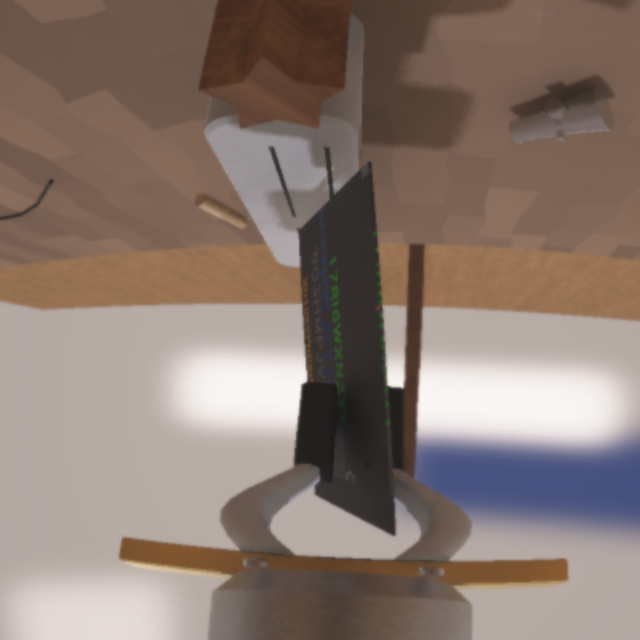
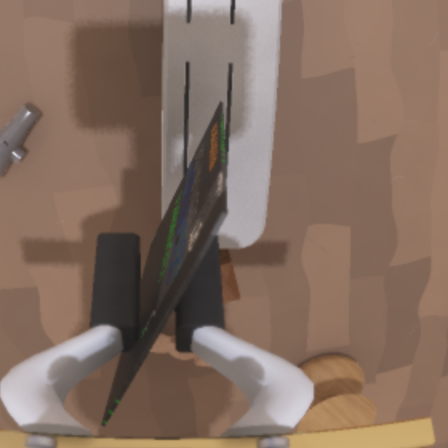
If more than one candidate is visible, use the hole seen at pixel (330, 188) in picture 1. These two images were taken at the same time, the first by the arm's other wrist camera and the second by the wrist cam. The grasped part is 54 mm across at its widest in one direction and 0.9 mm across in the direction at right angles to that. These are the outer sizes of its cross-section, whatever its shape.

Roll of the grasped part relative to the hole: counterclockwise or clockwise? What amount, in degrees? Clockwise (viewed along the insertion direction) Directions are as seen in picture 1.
23 degrees clockwise

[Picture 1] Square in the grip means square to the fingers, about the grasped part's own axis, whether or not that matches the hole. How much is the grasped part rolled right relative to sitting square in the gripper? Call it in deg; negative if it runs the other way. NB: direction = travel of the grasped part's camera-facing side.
+23

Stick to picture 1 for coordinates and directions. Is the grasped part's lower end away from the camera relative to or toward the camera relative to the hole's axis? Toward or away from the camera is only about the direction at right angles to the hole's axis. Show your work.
Picture 1: tip at [328, 201], hole at [330, 188]
Picture 2: tip at [185, 174], hole at [185, 142]
Let g be the gap along the axis, d the offset away from picture 1's camera, and s the offset to the right in picture 1
s ≈ -0.4 mm
In picture 1 it looks 3.6 mm out along the axis: 0.92 g + 0.39 d = 3.6
In picture 2 it looks 10.3 mm out along the axis: 0.29 g - 0.92 d - 0.25 s = 10.3
Solving: g = 7.6 mm, d = -8.7 mm
Answer: toward

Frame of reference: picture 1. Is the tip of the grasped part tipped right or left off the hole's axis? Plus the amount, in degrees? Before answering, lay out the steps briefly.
Tip at [328, 201]
50 mm back along its center line: [339, 379]
If it were straight, that would be at [318, 380]
The difference has a component of 21.3 px right
At about 3.77 px/mm, that's 21.3 / 3.77 = 5.6 mm
Its rear end leans asin(5.6 / 50) = 6° that way, so its tip points left
Answer: 6 degrees left

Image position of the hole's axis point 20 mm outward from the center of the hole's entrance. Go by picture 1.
[327, 251]

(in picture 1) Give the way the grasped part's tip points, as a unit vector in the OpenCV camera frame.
[-0.06, -1.00, -0.03]

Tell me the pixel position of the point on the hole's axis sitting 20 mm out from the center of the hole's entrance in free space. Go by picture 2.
[189, 161]

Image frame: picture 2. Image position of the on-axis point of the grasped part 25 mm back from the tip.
[180, 204]

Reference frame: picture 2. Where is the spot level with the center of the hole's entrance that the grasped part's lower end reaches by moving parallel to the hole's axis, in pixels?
[184, 166]

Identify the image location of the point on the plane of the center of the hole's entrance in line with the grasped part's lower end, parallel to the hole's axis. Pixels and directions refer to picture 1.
[330, 176]
